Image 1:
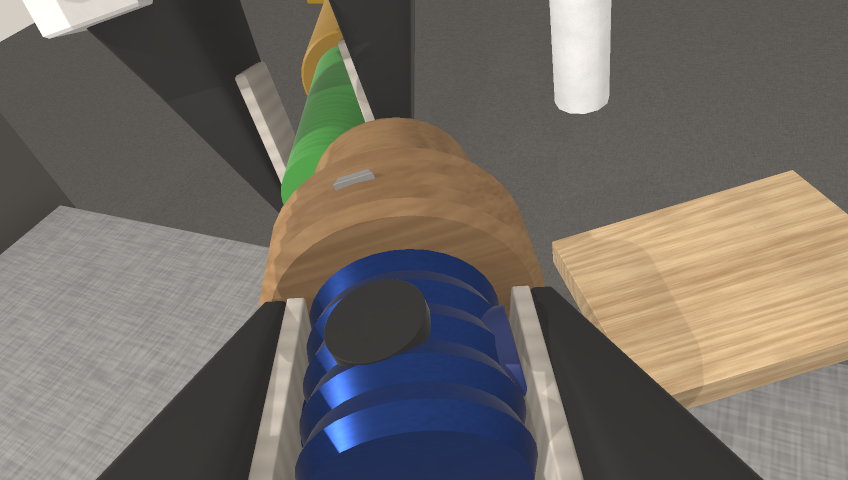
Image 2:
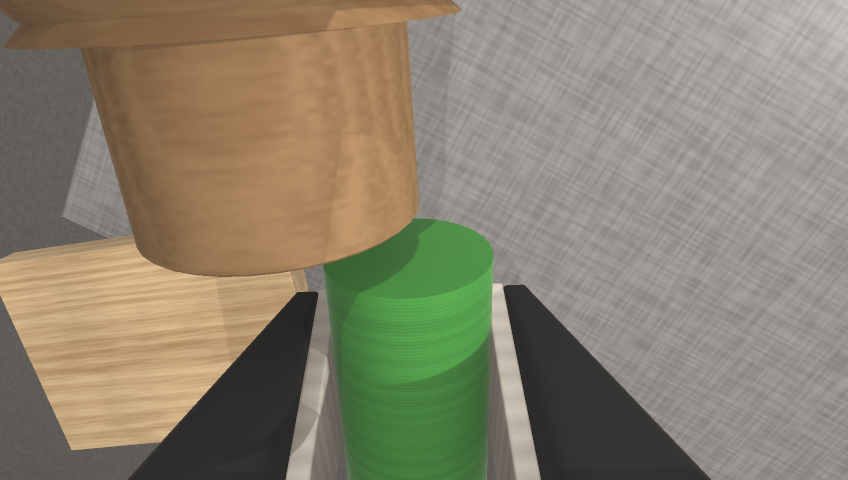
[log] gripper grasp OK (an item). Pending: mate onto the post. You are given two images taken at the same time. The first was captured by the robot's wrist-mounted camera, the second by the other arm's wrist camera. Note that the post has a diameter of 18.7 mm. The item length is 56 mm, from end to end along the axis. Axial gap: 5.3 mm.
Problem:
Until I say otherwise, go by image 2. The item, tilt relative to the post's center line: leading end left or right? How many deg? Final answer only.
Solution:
right, 1 degree
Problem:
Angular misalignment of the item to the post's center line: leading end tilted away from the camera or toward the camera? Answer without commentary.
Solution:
toward
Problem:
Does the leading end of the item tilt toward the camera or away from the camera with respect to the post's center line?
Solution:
toward
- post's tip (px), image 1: (330, 195)
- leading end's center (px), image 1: (394, 189)
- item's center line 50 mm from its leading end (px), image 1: (415, 440)
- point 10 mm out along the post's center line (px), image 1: (325, 226)
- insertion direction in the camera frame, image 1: [-0.04, -0.60, 0.80]
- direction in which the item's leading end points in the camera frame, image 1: [-0.08, -0.62, 0.78]
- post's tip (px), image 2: (407, 253)
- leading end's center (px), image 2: (283, 215)
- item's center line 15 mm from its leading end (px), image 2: (259, 68)
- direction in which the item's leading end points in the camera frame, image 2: [0.06, 0.91, 0.40]
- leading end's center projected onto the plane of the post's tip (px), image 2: (290, 259)
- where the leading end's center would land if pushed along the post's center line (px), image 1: (394, 174)
